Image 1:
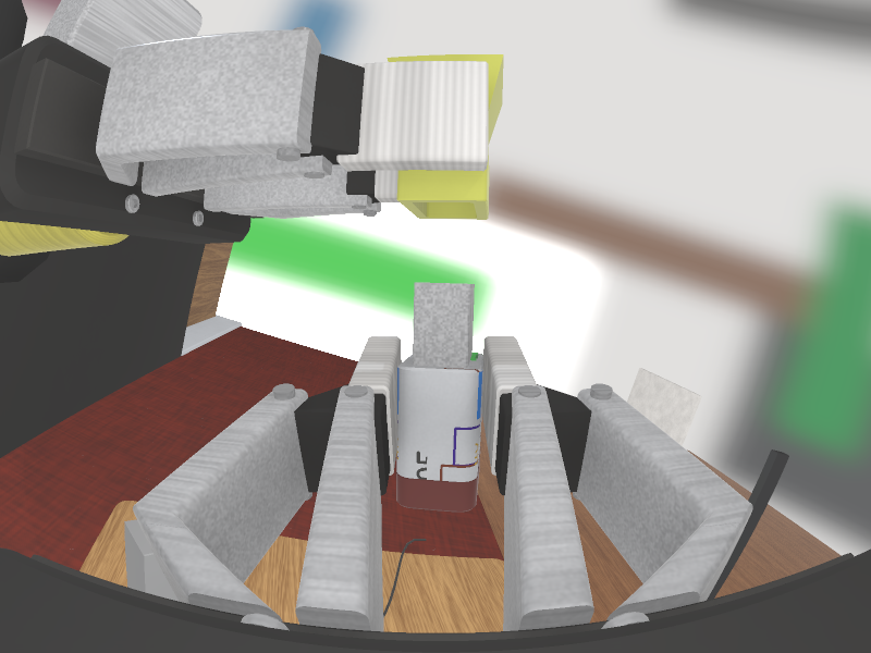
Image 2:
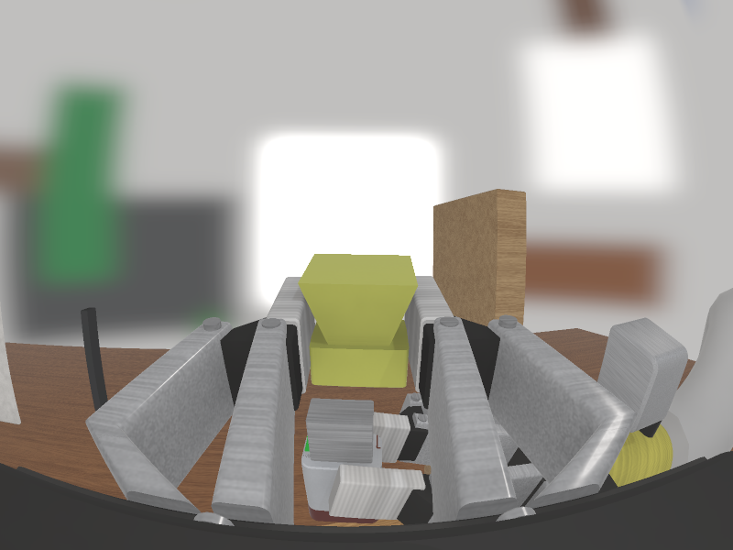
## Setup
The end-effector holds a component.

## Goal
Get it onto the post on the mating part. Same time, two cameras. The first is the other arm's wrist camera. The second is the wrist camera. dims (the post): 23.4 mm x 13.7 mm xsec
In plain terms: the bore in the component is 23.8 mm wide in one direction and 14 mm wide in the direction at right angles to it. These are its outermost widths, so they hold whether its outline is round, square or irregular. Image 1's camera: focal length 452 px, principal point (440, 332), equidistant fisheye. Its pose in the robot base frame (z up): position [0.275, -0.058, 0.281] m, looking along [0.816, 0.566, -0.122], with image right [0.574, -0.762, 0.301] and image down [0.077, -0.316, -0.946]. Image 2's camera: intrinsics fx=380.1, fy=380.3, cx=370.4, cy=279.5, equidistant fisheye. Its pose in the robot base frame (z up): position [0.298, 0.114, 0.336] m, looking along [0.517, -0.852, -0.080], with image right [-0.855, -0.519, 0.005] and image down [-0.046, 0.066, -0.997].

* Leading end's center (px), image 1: (447, 210)
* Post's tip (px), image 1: (446, 283)
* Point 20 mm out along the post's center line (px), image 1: (449, 208)
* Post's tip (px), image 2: (340, 411)
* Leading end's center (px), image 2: (359, 369)
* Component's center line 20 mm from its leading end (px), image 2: (359, 315)
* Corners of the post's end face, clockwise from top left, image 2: (311, 398), (373, 400), (373, 424), (305, 421)
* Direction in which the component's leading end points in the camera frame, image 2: [-0.01, 0.94, 0.35]
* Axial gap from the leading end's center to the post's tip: 18.3 mm
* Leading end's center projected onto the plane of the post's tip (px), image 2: (360, 411)
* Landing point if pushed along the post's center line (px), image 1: (445, 283)
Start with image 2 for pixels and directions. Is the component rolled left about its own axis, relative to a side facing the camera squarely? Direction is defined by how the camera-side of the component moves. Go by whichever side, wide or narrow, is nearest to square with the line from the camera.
Yes
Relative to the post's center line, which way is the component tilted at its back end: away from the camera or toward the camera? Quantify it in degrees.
0.0°
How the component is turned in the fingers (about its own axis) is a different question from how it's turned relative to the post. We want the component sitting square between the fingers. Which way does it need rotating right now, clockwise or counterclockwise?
It needs rotating counterclockwise, by 3.3°.
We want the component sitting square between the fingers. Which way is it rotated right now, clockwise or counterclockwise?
Right now it's rotated clockwise, by 3.3°.
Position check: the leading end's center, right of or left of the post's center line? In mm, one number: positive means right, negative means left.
7.0
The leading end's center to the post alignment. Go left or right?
Left
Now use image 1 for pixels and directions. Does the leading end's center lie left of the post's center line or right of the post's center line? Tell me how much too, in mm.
Left, 0.4 mm
